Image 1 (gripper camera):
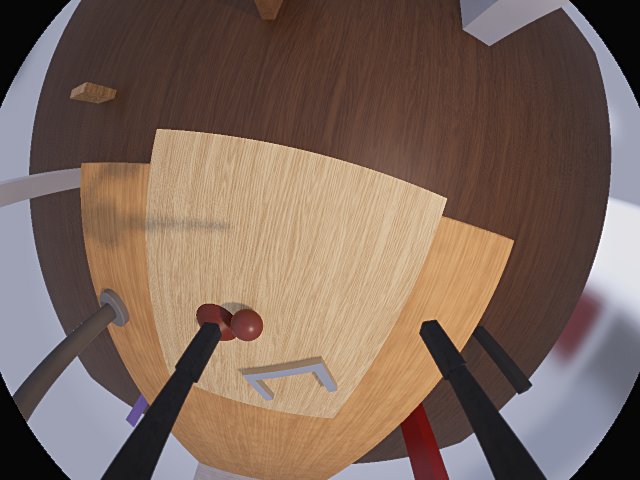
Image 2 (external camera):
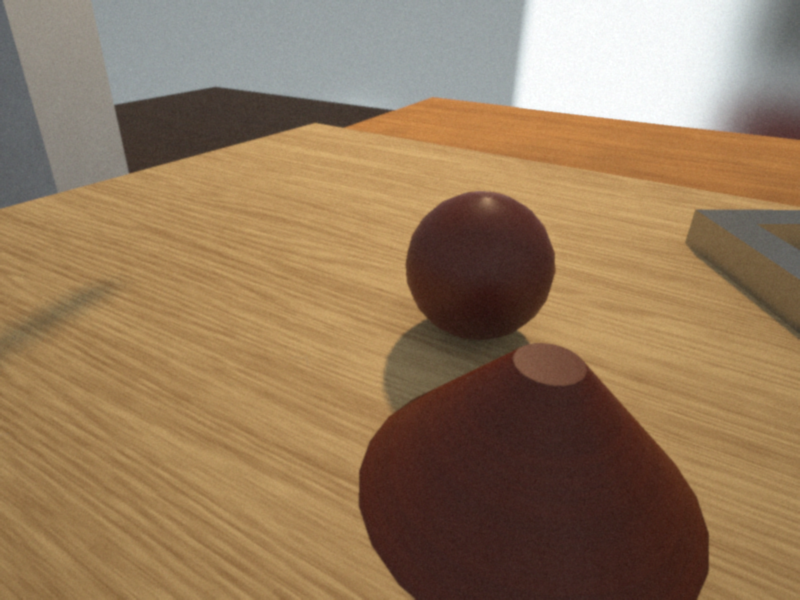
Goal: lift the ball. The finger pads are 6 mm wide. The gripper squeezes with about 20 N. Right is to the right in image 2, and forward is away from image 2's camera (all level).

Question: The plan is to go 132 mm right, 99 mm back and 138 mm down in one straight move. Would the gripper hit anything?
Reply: No
